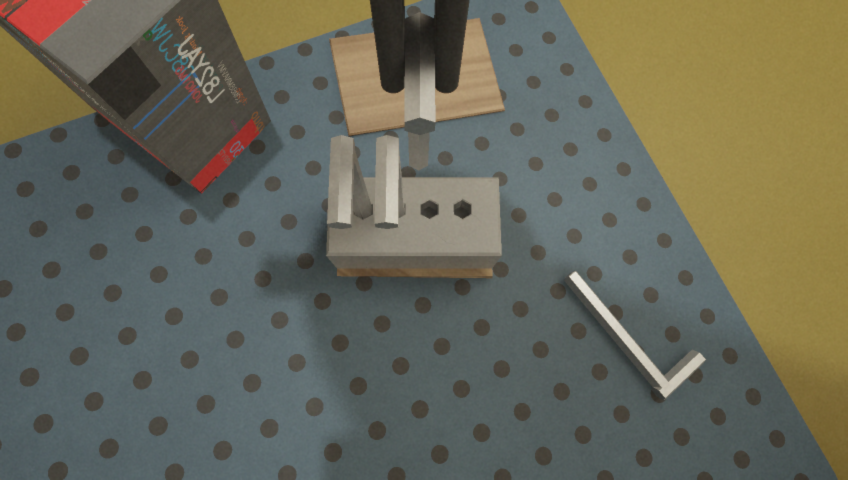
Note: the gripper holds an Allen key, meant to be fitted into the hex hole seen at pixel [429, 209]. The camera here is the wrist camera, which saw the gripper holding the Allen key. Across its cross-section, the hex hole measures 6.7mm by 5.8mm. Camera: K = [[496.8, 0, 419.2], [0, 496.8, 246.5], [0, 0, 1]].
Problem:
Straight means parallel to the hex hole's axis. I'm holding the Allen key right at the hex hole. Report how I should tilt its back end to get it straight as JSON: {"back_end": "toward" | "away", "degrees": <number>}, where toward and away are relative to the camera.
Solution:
{"back_end": "toward", "degrees": 2}
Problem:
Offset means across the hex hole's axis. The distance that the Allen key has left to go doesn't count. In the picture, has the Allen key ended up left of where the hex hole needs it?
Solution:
Yes
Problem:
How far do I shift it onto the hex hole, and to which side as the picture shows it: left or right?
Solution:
4 mm to the right
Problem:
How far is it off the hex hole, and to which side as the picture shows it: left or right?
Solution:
4 mm to the left
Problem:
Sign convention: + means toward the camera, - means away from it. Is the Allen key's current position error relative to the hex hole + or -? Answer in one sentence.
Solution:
The error is -.
